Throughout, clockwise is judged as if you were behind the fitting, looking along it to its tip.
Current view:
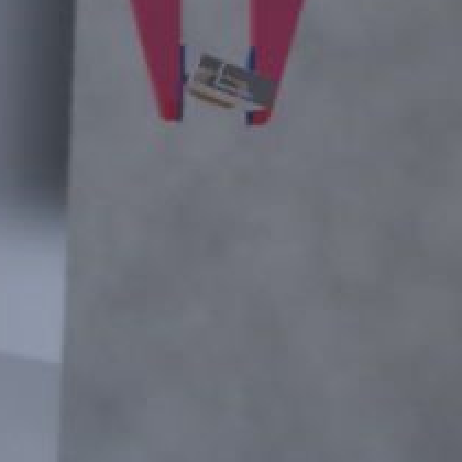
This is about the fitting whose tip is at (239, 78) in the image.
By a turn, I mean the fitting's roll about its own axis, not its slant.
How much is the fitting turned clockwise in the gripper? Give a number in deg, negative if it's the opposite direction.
-19
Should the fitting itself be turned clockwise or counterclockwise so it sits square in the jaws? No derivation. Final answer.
clockwise
